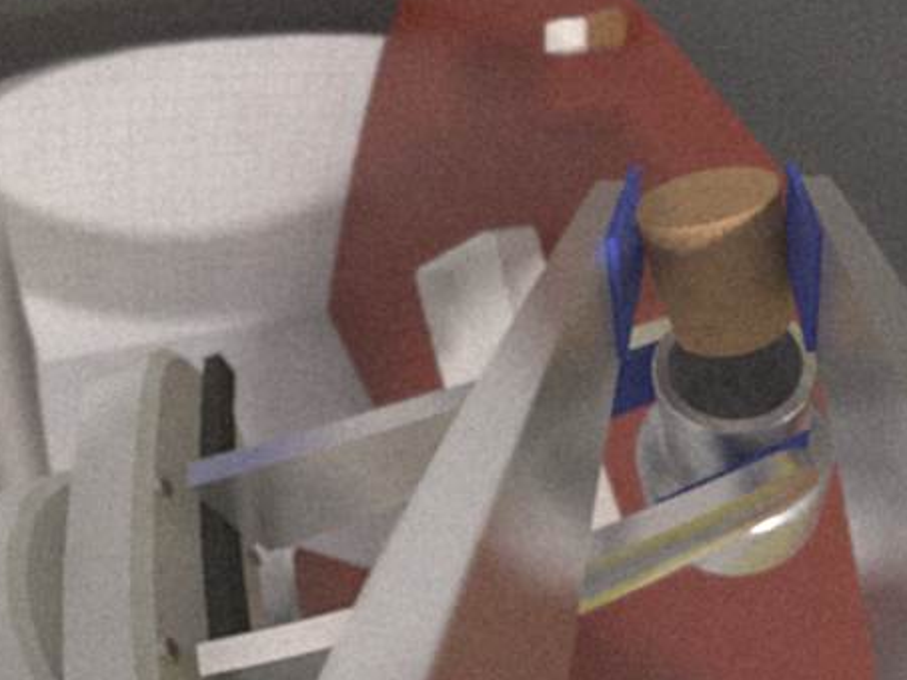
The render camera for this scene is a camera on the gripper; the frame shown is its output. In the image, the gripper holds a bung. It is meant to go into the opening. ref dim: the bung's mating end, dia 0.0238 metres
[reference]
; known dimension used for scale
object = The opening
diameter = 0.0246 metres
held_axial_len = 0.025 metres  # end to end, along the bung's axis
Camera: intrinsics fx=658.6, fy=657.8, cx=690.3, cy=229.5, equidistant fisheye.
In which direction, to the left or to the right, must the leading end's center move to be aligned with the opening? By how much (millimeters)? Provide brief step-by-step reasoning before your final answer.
Leading end at x=733, y=320, opening at x=735, y=362
Gap along the axis ≈ 4.4 mm
Pushed straight in, it lands at x=733, y=335
Its miss has a component of 1.4 px to the left
Scale that way ≈ 5.46 px/mm
Offset = 1.4 / 5.46 = 0.3 mm
=> 0.3 mm right

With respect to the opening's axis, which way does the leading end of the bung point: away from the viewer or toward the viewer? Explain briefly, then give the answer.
Leading end at x=733, y=320
20 mm back along its center line: x=711, y=220
If it were straight, that would be at x=732, y=241
The difference has a component of 27.3 px away from the viewer
At about 4.18 px/mm, that's 27.3 / 4.18 = 6.5 mm
Its tail end leans asin(6.5 / 20) = 19° that way, so its leading end points toward the viewer
=> Toward

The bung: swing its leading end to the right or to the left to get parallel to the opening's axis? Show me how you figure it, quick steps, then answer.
Leading end at x=733, y=320
20 mm back along its center line: x=711, y=220
If it were straight, that would be at x=732, y=241
The difference has a component of 21.7 px to the left
At about 6.11 px/mm, that's 21.7 / 6.11 = 3.6 mm
Its tail end leans asin(3.6 / 20) = 10° that way, so its leading end points to the right
=> Left

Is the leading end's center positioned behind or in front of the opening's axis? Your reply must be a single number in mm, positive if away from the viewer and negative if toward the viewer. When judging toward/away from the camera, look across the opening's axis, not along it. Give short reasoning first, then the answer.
Leading end at x=733, y=320, opening at x=735, y=362
Gap along the axis ≈ 4.4 mm
Pushed straight in, it lands at x=733, y=335
Its miss has a component of 26.8 px away from the viewer
Scale that way ≈ 4.36 px/mm
Offset = 26.8 / 4.36 = 6.1 mm
=> 6.1
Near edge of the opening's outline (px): x=735, y=420
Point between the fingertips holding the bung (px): x=713, y=214
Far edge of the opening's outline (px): x=734, y=310
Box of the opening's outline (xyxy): [667, 310, 803, 420]
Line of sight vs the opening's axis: 35 deg
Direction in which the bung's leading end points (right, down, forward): [0.22, 0.90, 0.38]
